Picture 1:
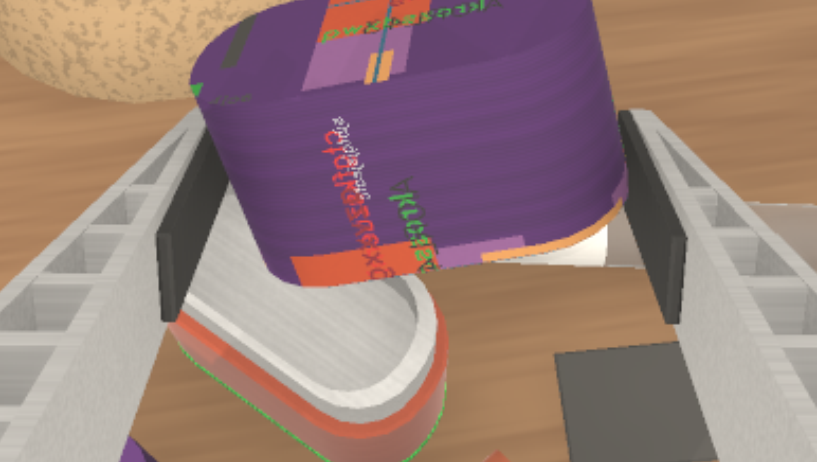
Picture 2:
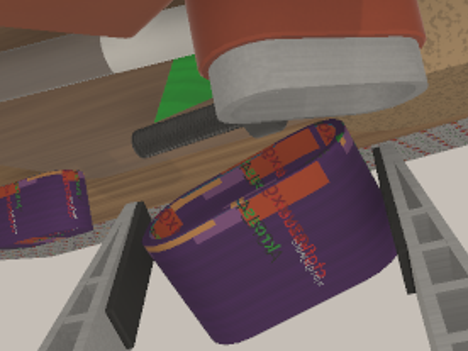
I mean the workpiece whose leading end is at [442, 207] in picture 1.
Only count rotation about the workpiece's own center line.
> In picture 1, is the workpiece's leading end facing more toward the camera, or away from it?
away

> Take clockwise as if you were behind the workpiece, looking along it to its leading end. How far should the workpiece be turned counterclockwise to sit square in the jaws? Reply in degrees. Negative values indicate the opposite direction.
4

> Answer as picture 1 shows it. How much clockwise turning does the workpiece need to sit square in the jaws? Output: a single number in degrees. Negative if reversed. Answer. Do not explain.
-4
